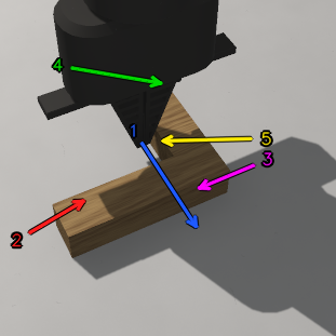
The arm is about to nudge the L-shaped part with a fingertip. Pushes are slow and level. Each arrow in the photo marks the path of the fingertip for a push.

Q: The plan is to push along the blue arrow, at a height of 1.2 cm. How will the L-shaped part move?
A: It slides along with almost no turn.
